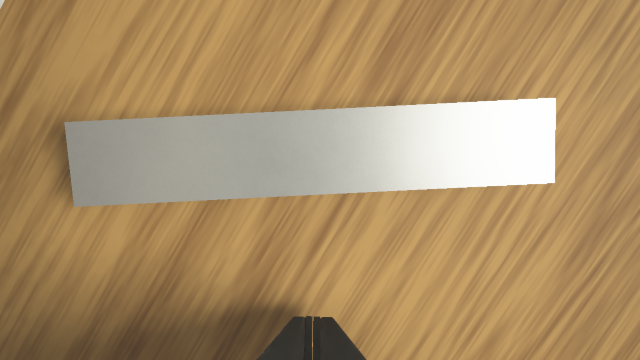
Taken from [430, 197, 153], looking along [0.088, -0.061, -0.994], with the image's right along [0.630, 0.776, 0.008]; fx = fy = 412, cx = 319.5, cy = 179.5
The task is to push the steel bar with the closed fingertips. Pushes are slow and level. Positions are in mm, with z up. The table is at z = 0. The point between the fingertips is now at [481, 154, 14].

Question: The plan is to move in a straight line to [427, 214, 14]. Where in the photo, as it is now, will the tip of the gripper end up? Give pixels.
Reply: [349, 95]

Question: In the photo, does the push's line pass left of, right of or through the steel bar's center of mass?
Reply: Right of it

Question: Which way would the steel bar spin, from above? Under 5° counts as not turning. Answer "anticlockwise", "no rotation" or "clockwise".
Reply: anticlockwise
